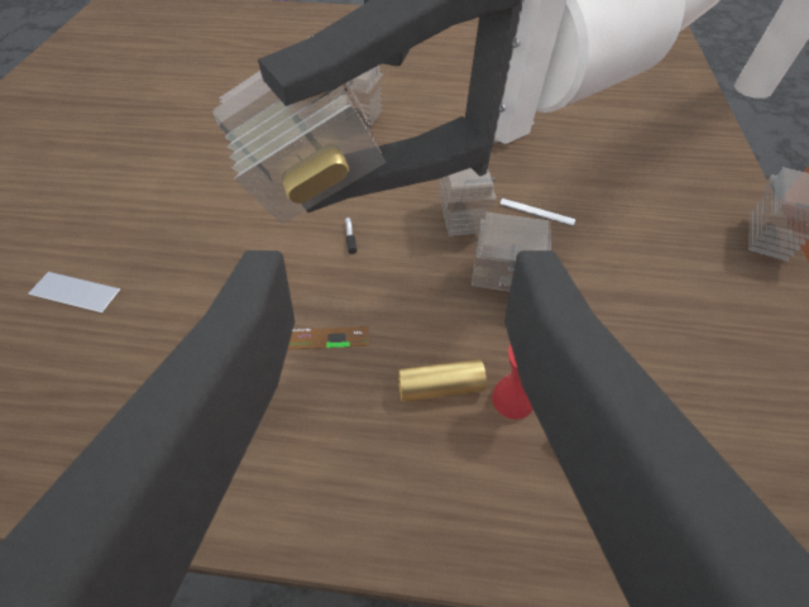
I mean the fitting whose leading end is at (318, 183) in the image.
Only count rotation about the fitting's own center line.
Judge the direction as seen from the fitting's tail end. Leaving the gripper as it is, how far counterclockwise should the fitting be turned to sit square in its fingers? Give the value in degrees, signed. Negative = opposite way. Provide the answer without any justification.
+24

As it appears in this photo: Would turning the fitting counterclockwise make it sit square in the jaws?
no

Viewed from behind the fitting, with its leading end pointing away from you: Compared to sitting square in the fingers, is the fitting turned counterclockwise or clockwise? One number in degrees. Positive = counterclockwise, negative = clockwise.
-24
